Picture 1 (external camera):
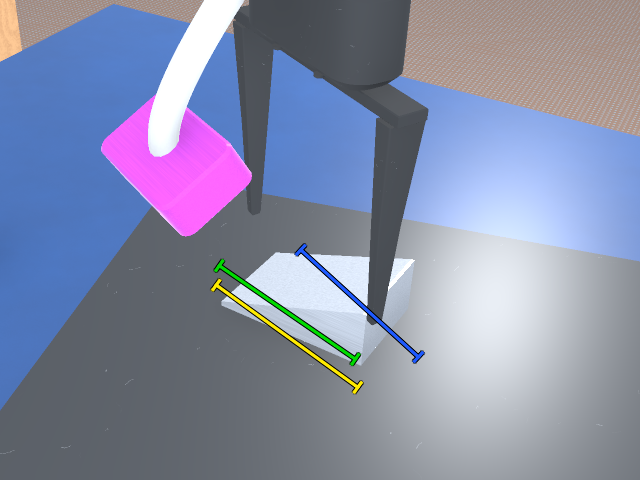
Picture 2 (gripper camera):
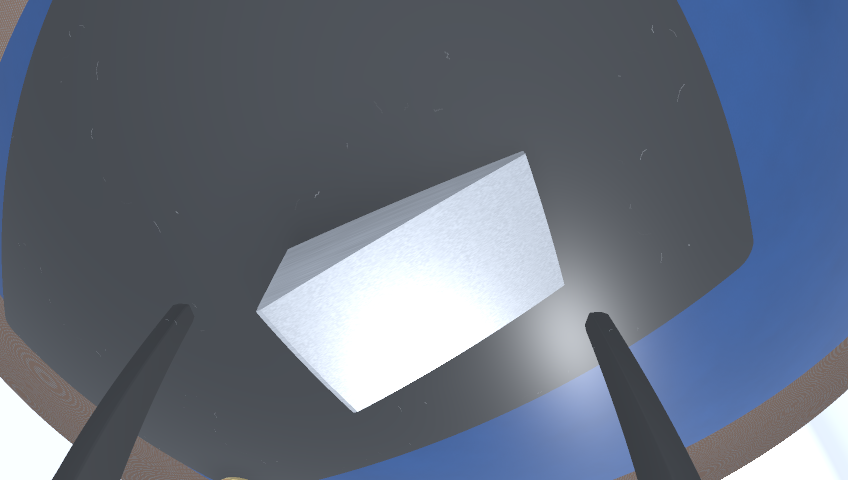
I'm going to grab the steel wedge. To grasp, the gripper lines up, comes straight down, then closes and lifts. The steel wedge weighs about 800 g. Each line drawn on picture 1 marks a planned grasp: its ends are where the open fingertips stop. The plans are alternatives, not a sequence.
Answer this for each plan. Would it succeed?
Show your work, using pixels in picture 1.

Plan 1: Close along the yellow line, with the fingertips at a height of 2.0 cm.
Open fingertips: (216, 285) and (357, 387)
Way in: clear.
Between the pads: nothing. They close 1.6 cm to the side of it.
Answer: No.

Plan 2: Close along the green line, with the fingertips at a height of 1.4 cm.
Open fingertips: (219, 265) and (355, 359)
Way in: clear.
The fingers overlap it by 1.1 cm from their tips.
They meet a corner or a slope.
That's too steep for friction to hold.
Answer: No.
